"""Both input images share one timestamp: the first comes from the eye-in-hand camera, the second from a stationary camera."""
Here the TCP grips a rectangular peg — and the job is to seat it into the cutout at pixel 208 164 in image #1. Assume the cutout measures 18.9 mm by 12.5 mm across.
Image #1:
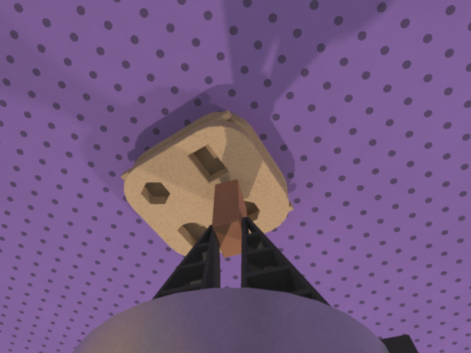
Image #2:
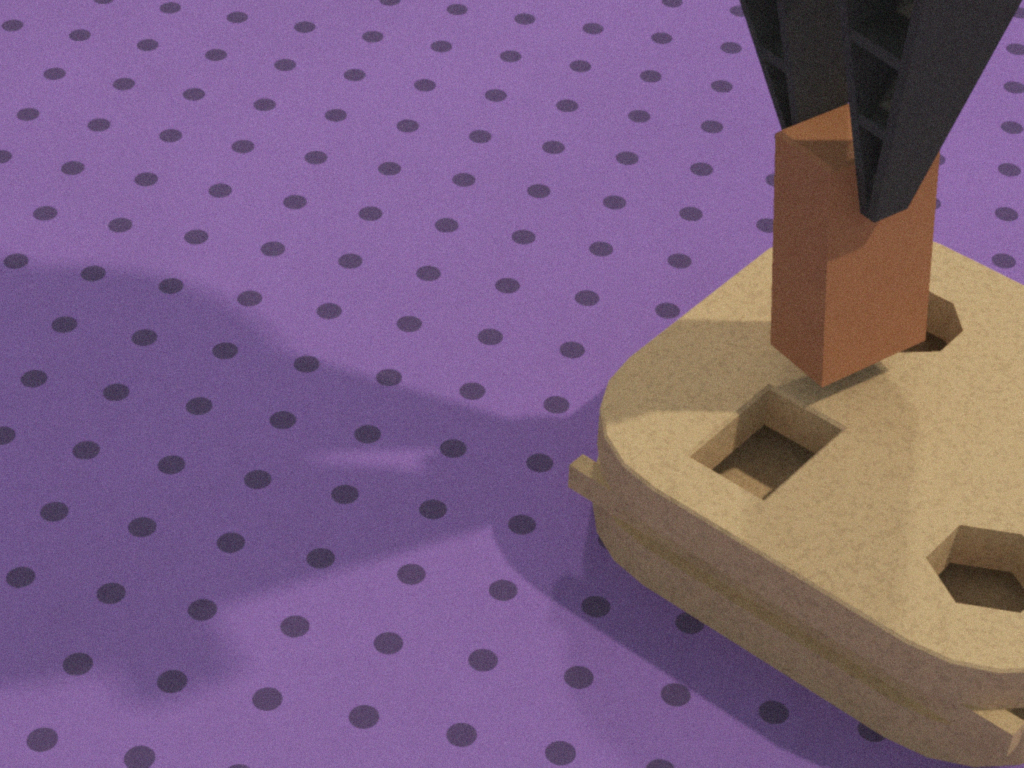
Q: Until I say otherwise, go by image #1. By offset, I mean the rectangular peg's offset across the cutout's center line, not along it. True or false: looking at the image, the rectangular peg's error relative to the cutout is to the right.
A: True
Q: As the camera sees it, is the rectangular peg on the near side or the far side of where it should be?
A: the far side
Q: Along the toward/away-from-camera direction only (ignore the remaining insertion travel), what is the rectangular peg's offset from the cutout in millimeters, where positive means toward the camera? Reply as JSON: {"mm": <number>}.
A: {"mm": -14.1}
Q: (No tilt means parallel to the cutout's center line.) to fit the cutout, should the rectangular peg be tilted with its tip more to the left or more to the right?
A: right
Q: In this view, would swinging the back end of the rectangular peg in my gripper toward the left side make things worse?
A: No
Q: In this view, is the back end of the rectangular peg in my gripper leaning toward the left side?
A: No
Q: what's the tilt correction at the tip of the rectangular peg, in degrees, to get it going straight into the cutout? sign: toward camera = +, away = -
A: +5°
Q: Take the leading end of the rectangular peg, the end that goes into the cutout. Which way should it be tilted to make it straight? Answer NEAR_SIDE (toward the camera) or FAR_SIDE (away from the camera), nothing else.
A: NEAR_SIDE
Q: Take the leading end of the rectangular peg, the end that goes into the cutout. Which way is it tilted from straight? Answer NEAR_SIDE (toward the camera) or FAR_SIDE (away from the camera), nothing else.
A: FAR_SIDE
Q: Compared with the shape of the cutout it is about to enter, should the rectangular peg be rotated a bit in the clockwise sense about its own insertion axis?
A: No
